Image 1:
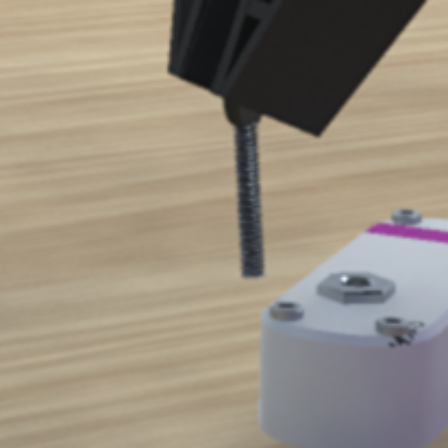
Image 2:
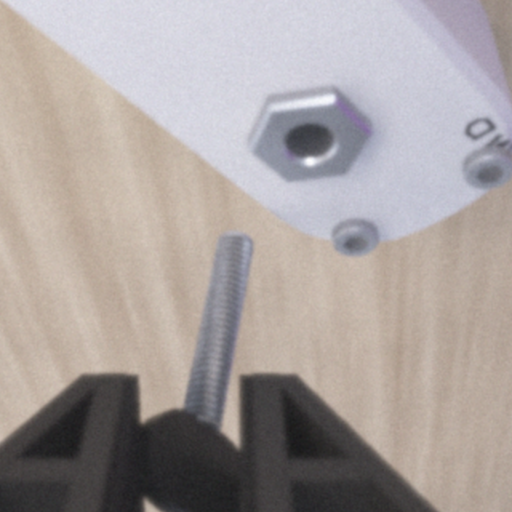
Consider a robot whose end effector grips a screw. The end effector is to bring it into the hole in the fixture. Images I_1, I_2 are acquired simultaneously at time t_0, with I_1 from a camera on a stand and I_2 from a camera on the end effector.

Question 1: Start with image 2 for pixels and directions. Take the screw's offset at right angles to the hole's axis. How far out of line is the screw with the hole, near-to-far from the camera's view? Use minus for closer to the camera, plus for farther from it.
+13.6 mm

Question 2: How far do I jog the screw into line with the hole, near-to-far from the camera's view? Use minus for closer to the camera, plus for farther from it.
-13.6 mm

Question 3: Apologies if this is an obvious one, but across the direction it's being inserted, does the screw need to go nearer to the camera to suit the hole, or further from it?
nearer

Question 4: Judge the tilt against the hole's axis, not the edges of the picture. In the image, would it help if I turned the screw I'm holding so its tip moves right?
No

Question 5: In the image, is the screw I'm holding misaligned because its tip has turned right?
Yes

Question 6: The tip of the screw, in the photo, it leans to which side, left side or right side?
right

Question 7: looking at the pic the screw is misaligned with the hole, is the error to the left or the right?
to the left

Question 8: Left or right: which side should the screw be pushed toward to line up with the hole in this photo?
right

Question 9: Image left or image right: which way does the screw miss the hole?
Image left
